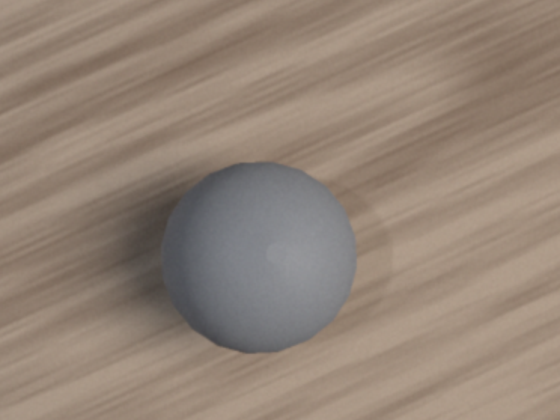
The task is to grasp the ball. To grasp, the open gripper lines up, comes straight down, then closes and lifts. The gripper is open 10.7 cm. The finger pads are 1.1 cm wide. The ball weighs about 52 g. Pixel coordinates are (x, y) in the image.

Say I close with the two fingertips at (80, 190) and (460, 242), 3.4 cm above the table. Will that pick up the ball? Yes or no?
Yes
